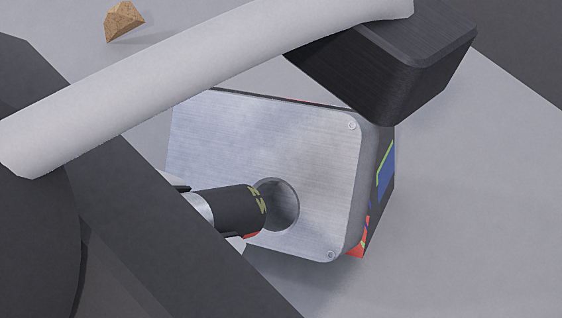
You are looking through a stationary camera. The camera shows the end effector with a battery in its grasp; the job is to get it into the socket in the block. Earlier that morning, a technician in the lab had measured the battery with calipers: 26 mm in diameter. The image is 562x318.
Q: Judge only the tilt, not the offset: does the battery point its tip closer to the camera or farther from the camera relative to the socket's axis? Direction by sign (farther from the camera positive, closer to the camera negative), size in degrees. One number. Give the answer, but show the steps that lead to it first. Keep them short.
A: If it were straight, the battery would be seen about 28° from end-on
It's seen about 39° from end-on
Its rear end leans 39 - 28 = 11° farther from the camera, so its tip points closer to the camera
Answer: -11
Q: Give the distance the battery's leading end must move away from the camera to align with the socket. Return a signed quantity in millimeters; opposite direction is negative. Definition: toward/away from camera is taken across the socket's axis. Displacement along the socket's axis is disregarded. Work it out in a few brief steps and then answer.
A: Tip at (244, 210), socket at (272, 206)
Gap along the axis ≈ 27.2 mm
Pushed straight in, it lands at (268, 204)
Its miss has a component of 3.2 px farther from the camera
Scale that way ≈ 1.74 px/mm
Offset = 3.2 / 1.74 = 1.8 mm
Answer: -1.8
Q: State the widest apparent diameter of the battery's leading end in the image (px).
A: 54
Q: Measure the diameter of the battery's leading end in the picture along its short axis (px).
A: 42
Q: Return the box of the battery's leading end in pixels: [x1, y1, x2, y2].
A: [224, 183, 266, 237]
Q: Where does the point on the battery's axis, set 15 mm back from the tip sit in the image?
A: (224, 215)
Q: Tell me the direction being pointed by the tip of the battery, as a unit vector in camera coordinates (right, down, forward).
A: [0.56, -0.05, 0.83]
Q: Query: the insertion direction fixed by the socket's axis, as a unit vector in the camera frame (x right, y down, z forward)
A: [0.39, -0.03, 0.92]
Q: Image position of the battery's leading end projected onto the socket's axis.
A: (249, 213)
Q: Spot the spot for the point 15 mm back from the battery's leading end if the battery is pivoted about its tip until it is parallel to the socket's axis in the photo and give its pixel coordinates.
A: (230, 214)
